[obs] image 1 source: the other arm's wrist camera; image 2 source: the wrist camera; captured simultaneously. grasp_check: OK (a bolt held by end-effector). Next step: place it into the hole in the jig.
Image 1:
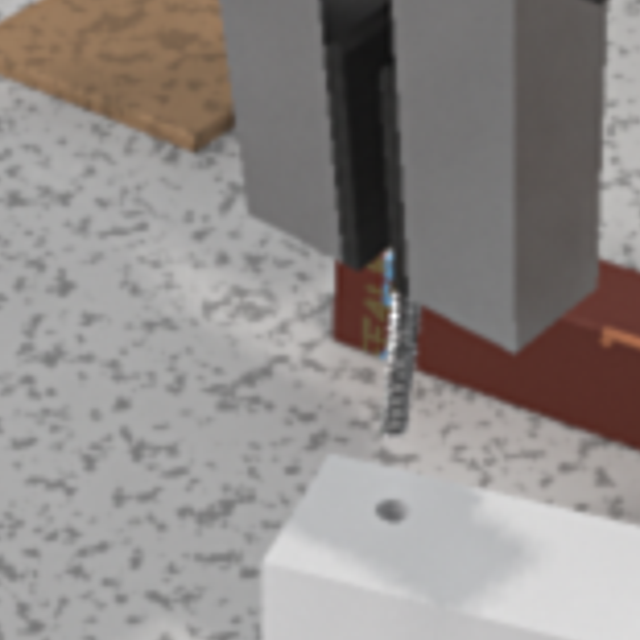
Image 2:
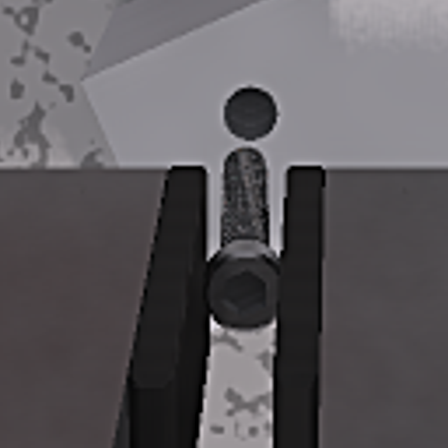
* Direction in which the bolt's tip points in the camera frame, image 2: [-0.05, -0.05, 1.00]
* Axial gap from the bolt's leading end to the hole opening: 11.0 mm
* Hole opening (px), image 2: [250, 113]
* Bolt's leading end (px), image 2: [245, 167]
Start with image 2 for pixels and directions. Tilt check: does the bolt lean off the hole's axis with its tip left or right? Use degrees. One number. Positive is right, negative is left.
-2
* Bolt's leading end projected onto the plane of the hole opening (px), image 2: [250, 125]
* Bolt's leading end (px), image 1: [393, 430]
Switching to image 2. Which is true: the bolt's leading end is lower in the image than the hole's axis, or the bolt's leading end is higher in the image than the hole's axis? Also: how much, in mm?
0.8 mm lower
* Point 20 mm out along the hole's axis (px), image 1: [404, 354]
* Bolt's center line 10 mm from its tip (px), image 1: [401, 350]
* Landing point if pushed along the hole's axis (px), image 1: [388, 513]
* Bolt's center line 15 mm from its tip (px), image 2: [245, 235]
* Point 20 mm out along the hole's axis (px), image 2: [240, 194]
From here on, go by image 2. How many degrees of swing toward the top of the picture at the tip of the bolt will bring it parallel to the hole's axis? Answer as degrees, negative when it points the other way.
0
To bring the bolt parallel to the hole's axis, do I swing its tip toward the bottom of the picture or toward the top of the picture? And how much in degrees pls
0°
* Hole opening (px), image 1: [393, 510]
